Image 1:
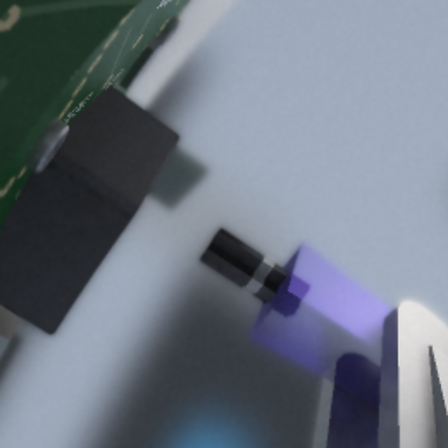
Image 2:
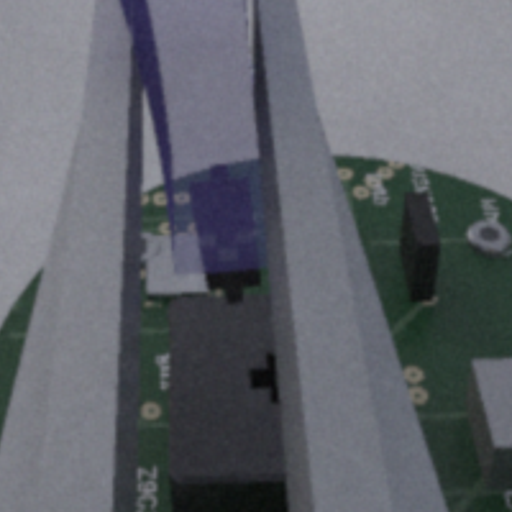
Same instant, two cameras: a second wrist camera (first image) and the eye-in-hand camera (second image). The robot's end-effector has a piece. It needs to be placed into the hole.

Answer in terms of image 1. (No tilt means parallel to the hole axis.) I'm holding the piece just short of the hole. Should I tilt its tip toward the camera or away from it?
Toward the camera.
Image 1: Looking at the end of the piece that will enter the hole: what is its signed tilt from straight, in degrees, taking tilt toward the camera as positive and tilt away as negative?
-7°
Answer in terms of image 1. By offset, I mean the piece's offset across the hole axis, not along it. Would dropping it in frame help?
Yes
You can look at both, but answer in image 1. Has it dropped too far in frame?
No
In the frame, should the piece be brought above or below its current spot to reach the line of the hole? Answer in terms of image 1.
Below
